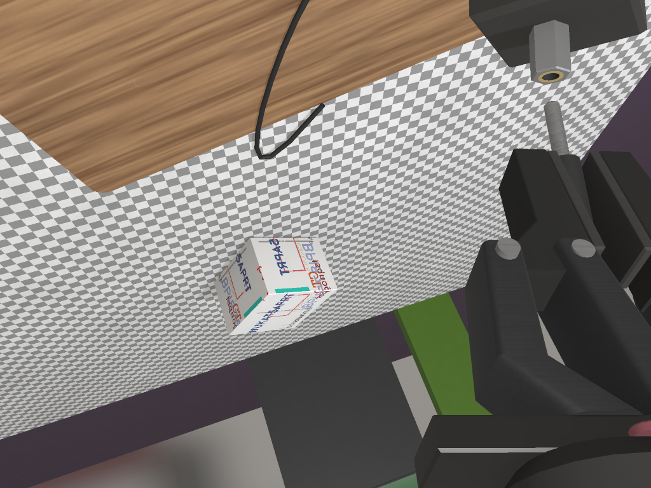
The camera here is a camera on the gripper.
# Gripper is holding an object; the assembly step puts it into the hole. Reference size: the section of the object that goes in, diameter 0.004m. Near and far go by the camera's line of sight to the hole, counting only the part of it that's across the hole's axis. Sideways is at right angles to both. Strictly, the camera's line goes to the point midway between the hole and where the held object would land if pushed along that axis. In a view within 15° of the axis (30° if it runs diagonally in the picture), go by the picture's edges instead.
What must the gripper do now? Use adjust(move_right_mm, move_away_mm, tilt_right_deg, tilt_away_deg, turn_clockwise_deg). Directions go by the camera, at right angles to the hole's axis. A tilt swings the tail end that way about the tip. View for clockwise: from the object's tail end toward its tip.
adjust(0.2, 4.2, -6, 10, 0)
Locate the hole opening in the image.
(550, 76)
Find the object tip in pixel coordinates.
(551, 104)
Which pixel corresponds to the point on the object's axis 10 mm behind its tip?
(557, 136)
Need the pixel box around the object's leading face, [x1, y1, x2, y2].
[545, 100, 556, 107]
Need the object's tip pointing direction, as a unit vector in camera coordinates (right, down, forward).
[0.00, -0.92, 0.38]
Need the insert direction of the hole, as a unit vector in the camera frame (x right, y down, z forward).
[0.03, -0.98, 0.19]
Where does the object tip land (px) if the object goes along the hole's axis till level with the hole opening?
(549, 70)
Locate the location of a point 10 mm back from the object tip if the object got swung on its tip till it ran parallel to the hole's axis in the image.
(553, 139)
